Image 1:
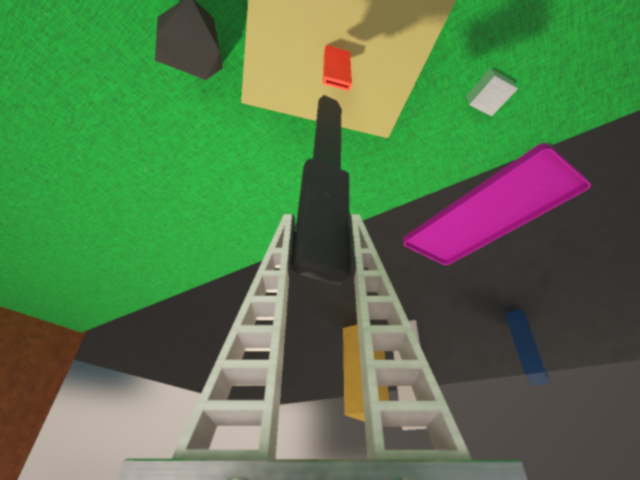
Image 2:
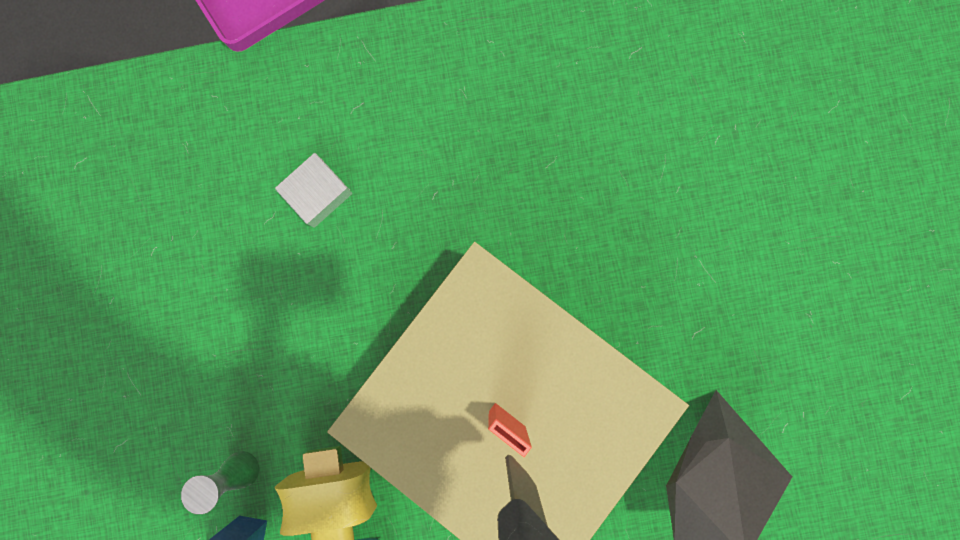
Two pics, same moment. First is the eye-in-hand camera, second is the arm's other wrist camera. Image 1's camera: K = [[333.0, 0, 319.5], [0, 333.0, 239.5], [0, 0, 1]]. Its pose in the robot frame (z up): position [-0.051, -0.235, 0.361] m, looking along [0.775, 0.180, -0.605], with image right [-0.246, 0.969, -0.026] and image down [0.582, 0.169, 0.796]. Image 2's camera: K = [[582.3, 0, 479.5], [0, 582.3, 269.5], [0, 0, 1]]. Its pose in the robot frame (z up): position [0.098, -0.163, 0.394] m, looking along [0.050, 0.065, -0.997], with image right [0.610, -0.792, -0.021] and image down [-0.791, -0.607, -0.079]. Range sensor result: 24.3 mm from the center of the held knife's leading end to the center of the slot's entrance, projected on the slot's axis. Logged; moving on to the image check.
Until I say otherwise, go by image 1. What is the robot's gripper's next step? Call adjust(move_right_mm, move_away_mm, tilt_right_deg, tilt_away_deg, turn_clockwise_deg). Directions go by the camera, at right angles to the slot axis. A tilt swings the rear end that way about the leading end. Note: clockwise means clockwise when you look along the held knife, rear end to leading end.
adjust(4.5, 3.8, 1, 1, -9)

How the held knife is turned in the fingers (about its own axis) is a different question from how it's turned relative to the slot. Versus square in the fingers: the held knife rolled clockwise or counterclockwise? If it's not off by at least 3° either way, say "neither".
Clockwise

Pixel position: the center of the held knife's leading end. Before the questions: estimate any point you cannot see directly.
(330, 98)

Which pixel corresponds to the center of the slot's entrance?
(337, 84)

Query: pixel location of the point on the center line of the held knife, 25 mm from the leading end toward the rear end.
(329, 120)

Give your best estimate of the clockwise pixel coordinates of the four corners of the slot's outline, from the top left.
(326, 79), (349, 85), (348, 88), (325, 82)

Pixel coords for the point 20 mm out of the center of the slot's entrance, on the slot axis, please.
(337, 99)

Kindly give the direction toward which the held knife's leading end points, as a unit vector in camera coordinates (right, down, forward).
[0.05, -0.79, 0.62]

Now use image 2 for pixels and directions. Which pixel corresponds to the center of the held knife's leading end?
(519, 465)

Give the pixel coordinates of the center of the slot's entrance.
(510, 438)

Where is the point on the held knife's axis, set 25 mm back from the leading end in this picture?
(523, 485)

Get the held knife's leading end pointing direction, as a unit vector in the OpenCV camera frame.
[0.01, 0.06, 1.00]

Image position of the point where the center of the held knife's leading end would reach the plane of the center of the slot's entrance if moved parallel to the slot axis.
(516, 450)

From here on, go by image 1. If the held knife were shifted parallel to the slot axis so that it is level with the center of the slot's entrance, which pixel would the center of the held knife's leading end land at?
(330, 78)
